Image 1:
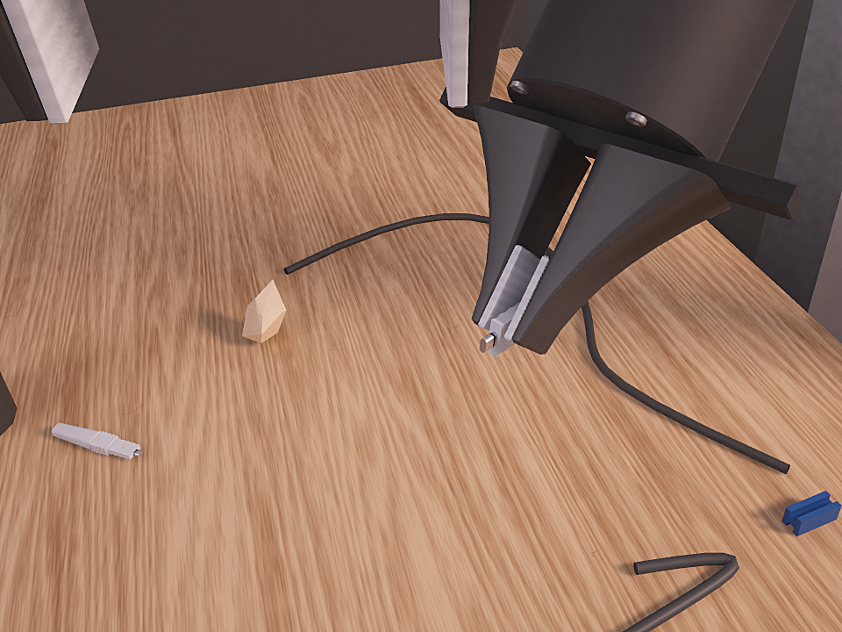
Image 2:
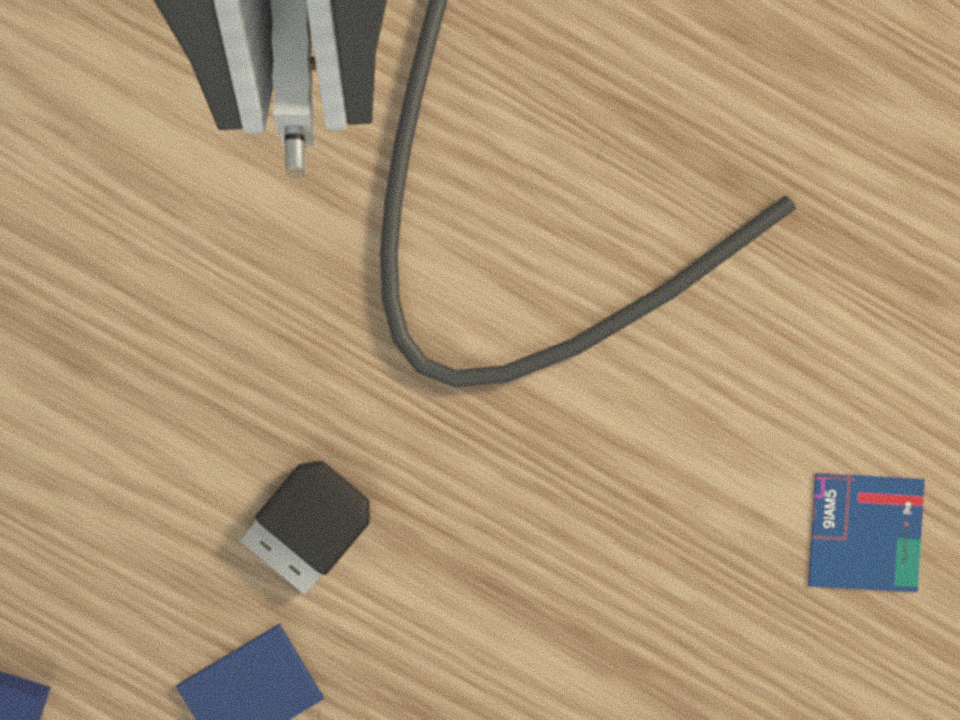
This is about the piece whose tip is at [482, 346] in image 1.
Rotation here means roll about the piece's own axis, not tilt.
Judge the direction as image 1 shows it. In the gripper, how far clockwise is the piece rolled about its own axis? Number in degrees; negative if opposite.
6
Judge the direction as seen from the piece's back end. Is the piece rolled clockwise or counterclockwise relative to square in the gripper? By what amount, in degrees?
Counterclockwise, 6°
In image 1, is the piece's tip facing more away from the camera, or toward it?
Toward
